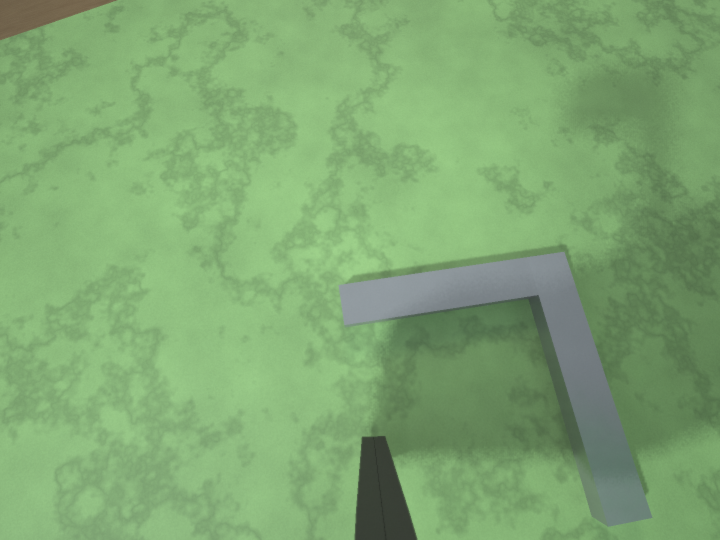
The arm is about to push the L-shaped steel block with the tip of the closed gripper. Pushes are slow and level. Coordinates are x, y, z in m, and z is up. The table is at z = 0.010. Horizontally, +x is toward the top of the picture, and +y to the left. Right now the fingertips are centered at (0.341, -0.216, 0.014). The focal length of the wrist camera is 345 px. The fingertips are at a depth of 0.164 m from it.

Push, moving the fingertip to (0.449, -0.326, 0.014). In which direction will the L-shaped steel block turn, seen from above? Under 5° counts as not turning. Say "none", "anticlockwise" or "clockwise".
clockwise
